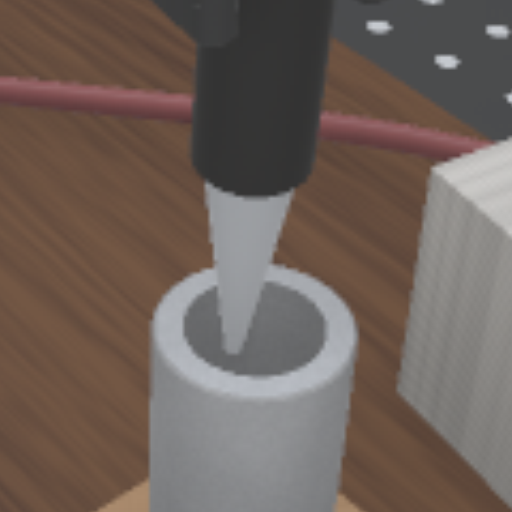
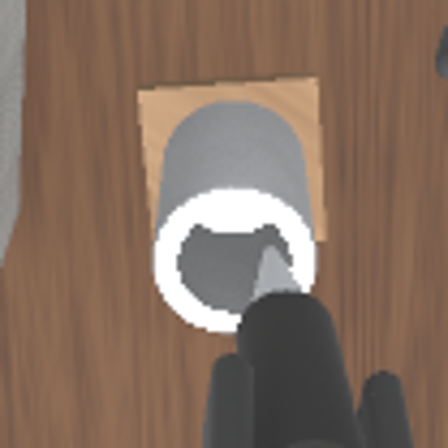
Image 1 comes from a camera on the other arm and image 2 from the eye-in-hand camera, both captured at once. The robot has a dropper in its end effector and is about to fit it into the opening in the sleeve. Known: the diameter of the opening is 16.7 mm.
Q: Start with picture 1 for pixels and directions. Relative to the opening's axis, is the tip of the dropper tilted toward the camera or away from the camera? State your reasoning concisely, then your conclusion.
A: If it were straight, the dropper would be seen about 47° from end-on
It's seen about 42° from end-on
Its tail end leans 47 - 42 = 5° toward the camera, so its tip points away from the camera
Final answer: away
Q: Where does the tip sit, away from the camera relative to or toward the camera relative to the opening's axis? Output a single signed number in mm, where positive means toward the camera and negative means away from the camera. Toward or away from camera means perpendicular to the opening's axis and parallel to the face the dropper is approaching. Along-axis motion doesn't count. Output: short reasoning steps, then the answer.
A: Picture 1: tip at (233, 347), opening at (255, 326)
Picture 2: tip at (270, 252), opening at (234, 263)
Let g be the gap along the axis, d the offset away from picture 1's camera, and s the offset to the right in picture 1
s ≈ -2.3 mm
In picture 1 it looks -2.5 mm out along the axis: 0.74 g + 0.67 d + 0.01 s = -2.5
In picture 2 it looks 5.1 mm across the axis (right is positive): -0.67 d - 0.75 s = 5.1
Solving: g = 1.2 mm, d = -5.0 mm
Final answer: +5.0
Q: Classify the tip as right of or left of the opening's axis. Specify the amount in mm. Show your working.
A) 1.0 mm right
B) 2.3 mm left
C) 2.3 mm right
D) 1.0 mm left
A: Tip at (233, 347), opening at (255, 326)
Gap along the axis ≈ 1.3 mm
Pushed straight in, it lands at (232, 355)
Its miss has a component of 20.3 px left
Scale that way ≈ 8.77 px/mm
Offset = 20.3 / 8.77 = 2.3 mm
Final answer: B
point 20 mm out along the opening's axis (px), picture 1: (264, 188)
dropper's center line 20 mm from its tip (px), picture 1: (246, 218)
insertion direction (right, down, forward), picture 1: [-0.03, 0.71, 0.71]
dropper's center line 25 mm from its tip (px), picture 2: (283, 324)
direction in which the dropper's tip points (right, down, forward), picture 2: [0.04, -0.33, 0.94]
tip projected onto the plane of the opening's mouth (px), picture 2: (270, 248)
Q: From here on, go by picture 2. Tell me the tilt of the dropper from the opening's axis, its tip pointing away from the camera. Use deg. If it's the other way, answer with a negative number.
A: +5
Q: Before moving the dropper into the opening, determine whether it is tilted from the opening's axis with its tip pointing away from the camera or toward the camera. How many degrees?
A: 5 degrees away
